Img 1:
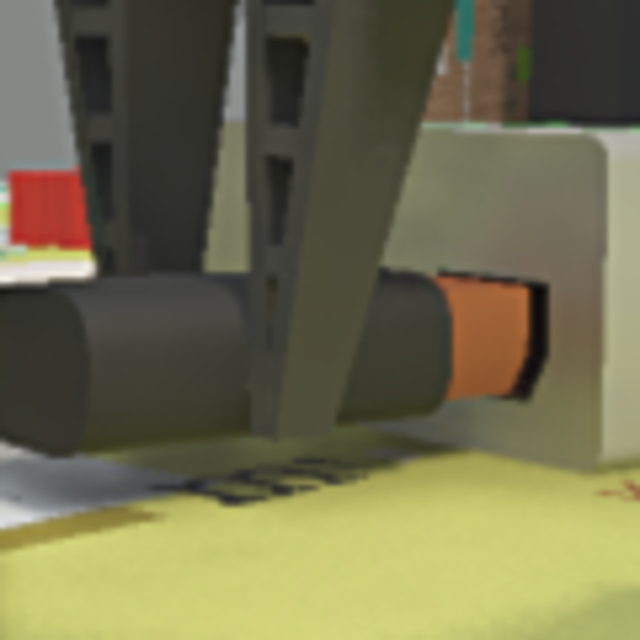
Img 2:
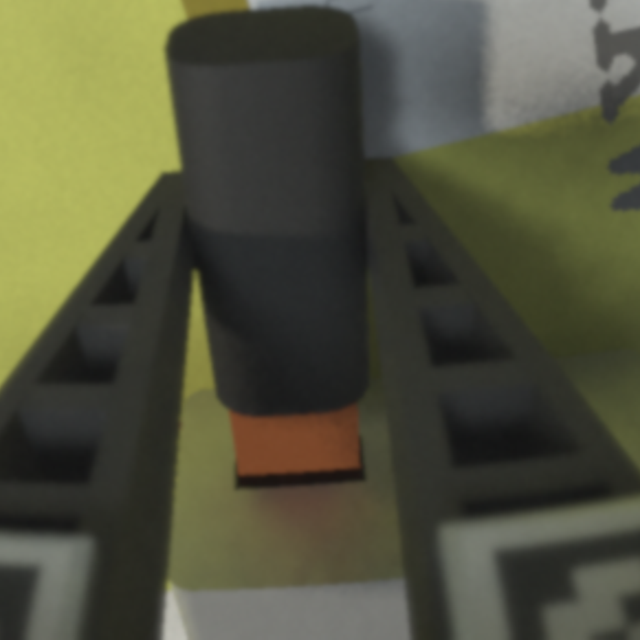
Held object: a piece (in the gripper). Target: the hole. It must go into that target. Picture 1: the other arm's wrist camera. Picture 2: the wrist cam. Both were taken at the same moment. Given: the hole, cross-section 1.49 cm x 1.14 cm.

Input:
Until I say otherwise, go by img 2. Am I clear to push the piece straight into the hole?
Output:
Yes. It's lined up and straight, so slide it straight in.
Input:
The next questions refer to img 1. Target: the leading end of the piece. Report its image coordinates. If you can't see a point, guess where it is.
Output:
(476, 333)
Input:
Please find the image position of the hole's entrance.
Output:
(491, 336)
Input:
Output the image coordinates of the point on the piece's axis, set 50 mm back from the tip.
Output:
(56, 367)
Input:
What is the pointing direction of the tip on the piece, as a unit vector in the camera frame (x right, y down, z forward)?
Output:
[0.79, 0.00, 0.61]
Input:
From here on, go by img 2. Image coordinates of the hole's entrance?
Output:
(298, 449)
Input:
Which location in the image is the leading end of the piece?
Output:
(297, 440)
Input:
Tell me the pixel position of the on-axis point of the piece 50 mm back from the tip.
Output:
(263, 58)
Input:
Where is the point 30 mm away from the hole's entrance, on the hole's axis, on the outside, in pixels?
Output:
(280, 254)
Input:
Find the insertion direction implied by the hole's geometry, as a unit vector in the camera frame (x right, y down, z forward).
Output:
[0.09, 0.90, 0.43]
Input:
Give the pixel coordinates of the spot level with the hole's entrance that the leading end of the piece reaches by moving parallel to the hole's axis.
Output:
(298, 451)
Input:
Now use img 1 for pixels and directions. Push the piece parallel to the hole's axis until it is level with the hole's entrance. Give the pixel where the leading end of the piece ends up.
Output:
(491, 332)
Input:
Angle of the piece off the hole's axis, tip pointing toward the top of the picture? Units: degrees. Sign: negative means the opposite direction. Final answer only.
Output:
0
